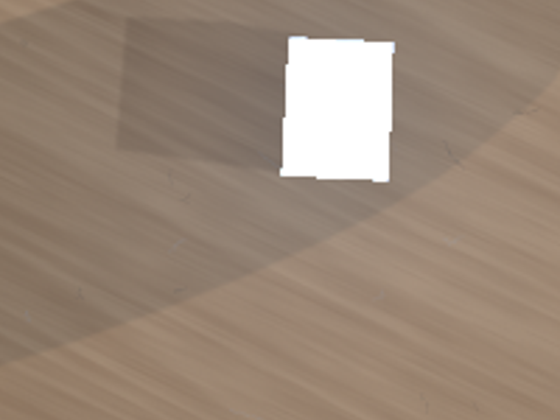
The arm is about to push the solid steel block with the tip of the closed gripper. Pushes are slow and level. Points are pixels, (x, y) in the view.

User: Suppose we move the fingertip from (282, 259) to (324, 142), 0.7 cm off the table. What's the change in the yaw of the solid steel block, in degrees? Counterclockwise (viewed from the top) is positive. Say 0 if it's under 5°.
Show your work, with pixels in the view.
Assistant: In the view, it goes mostly up.
The center of mass is at (337, 110).
The push's line passes through the center of mass.
Pushing up, through the center of mass, slides it with almost no turn.
Answer: 0
